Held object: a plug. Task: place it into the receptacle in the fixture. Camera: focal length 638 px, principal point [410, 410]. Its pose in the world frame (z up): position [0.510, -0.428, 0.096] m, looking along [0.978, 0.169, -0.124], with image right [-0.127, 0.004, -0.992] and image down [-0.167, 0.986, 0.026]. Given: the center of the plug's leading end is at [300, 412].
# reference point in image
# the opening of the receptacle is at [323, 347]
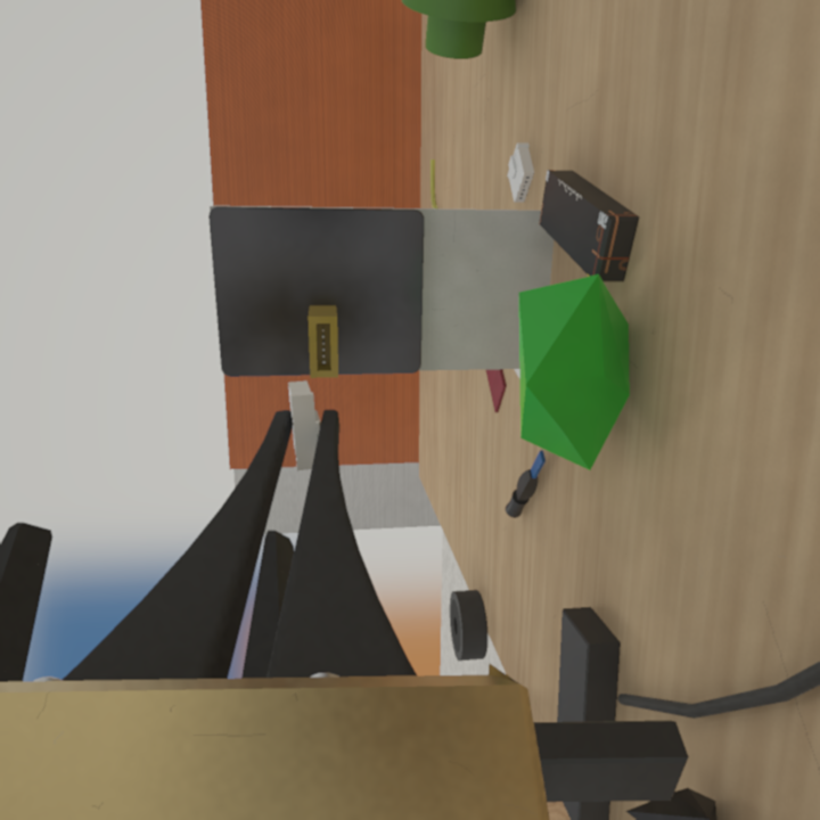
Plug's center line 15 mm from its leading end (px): [304, 428]
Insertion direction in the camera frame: [-0.13, -0.32, 0.94]
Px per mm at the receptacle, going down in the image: 2.6
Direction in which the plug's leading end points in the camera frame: [-0.23, -0.26, 0.94]
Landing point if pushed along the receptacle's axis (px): [306, 354]

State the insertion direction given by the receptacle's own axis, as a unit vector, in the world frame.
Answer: [0.99, -0.16, 0.00]

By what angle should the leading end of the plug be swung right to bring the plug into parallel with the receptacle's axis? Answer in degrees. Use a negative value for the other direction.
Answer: 6

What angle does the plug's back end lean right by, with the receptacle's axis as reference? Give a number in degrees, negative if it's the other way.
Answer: 6

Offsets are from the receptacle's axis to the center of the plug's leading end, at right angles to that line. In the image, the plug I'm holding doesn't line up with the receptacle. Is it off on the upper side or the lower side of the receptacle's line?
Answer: lower

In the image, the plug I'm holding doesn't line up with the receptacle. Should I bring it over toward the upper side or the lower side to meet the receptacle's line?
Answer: upper

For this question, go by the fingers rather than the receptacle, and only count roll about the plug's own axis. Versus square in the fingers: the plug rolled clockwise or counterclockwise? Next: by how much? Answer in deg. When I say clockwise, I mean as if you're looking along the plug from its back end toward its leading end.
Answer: Counterclockwise, 1 deg

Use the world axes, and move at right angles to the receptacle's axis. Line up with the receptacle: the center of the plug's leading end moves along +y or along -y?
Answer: -y

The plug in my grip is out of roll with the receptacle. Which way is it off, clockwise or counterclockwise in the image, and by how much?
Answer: Counterclockwise, by 2°.

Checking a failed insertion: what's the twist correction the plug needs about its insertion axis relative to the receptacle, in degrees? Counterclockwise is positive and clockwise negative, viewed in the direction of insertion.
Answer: -2°

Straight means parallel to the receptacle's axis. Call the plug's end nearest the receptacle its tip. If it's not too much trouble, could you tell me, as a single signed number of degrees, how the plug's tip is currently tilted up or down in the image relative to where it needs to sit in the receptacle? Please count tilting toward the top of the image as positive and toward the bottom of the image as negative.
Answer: -3°

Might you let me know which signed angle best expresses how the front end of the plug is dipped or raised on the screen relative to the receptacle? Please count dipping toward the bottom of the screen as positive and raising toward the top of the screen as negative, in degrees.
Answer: +3°

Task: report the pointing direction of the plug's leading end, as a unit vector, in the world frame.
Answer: [0.99, -0.10, 0.10]
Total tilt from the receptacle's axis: 7 deg
